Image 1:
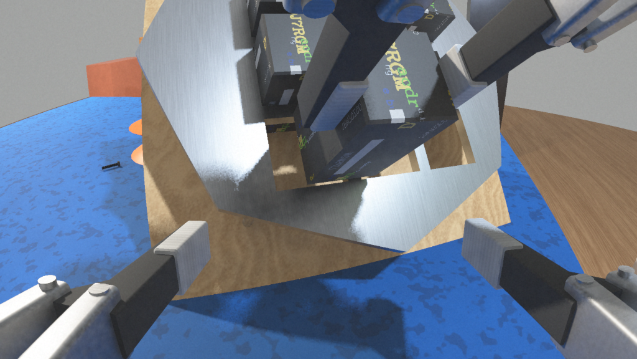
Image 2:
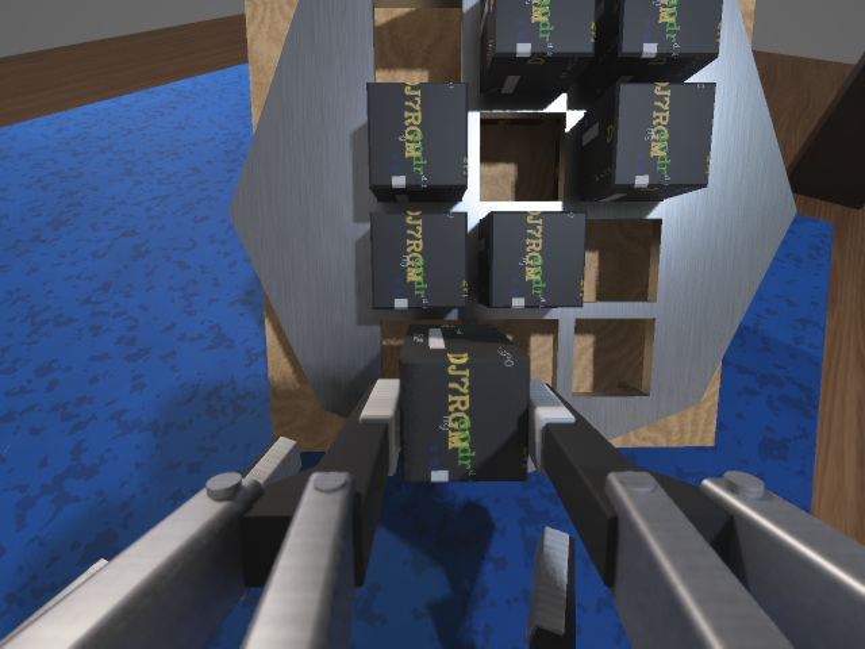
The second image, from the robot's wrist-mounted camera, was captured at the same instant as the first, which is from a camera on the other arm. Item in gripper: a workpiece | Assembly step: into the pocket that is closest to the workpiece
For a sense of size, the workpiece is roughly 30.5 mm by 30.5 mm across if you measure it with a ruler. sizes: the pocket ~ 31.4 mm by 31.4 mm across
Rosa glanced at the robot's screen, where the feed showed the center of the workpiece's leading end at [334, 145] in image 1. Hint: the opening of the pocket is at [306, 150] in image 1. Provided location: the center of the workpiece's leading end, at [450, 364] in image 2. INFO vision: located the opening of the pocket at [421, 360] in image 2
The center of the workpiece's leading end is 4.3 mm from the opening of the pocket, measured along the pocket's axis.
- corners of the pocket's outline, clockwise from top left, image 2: [380, 320], [461, 319], [461, 398], [381, 399]
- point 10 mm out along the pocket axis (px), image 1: [312, 141]
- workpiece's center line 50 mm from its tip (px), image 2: [461, 409]
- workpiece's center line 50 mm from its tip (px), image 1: [387, 86]
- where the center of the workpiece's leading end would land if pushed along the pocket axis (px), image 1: [330, 149]
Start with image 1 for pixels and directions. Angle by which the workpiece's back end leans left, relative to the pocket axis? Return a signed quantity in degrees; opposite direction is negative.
0
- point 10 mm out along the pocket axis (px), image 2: [421, 366]
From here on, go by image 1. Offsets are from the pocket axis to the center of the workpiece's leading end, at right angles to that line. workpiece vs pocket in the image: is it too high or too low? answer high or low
high
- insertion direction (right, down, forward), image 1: [-0.28, 0.28, 0.92]
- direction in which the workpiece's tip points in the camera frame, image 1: [-0.27, 0.28, 0.92]
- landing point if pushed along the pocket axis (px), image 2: [449, 361]
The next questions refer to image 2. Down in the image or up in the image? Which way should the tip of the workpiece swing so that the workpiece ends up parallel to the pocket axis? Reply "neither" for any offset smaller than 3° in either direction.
neither
